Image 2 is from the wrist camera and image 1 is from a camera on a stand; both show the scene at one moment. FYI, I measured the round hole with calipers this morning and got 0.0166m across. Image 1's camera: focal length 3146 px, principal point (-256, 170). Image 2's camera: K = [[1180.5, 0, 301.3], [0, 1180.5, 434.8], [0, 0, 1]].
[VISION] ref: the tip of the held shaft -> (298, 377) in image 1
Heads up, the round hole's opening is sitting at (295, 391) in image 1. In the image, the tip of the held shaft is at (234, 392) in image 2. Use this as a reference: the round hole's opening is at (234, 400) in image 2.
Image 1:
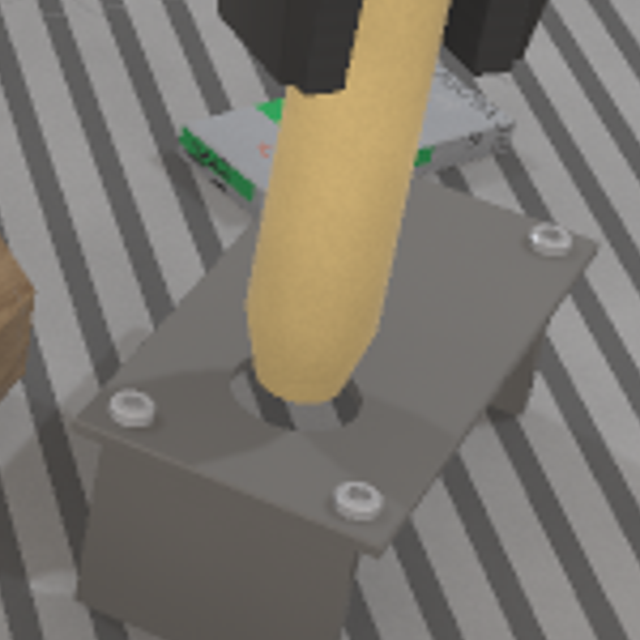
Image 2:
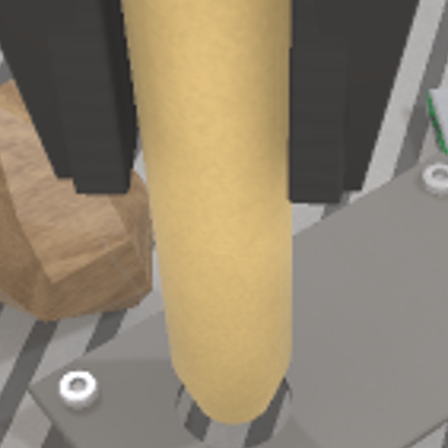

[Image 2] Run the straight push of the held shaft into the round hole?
Yes. It's lined up and straight, so slide it straight in.

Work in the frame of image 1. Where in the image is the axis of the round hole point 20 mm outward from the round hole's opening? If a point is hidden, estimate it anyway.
(323, 260)

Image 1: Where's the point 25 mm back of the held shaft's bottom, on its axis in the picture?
(332, 211)

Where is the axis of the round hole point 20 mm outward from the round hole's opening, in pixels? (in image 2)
(229, 314)

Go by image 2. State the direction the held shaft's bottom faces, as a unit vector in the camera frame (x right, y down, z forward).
[-0.01, 0.54, 0.84]

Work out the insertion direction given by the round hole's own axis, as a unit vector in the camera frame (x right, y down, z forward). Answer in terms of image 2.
[-0.02, 0.54, 0.84]

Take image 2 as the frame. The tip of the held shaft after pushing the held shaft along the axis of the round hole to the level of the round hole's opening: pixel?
(234, 400)

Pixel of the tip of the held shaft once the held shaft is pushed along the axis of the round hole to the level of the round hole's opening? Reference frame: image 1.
(295, 391)

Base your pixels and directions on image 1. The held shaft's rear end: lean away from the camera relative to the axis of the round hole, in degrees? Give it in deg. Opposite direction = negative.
0
